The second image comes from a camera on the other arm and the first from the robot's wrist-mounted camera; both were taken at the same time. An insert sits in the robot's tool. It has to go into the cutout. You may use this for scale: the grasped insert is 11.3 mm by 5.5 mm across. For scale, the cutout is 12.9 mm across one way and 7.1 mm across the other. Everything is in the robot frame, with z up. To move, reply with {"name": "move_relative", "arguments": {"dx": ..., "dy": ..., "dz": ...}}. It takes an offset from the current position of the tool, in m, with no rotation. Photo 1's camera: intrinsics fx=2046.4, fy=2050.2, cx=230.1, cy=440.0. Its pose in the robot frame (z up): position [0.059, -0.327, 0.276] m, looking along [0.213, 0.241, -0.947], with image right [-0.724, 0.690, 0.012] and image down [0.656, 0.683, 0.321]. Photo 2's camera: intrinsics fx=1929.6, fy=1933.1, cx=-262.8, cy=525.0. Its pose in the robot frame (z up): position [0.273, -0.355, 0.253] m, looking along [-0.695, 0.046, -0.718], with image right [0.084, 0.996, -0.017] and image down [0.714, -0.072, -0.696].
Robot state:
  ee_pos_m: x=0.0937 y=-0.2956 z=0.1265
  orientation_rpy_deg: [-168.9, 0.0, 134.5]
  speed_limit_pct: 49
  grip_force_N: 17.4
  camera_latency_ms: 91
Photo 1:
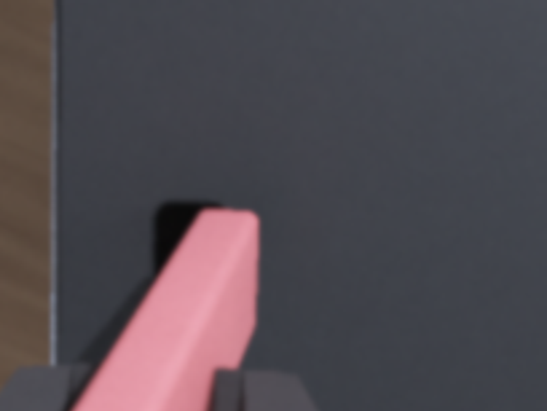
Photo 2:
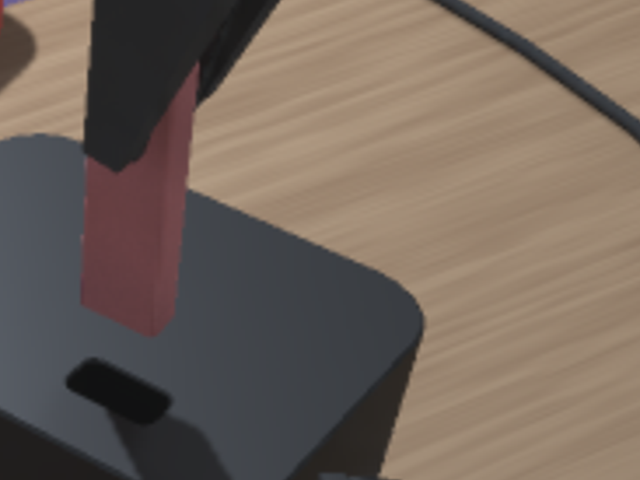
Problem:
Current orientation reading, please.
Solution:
[-168.9, 0.0, 134.5]
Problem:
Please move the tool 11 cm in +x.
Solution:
{"name": "move_relative", "arguments": {"dx": 0.1100, "dy": 0.0000, "dz": 0.0000}}
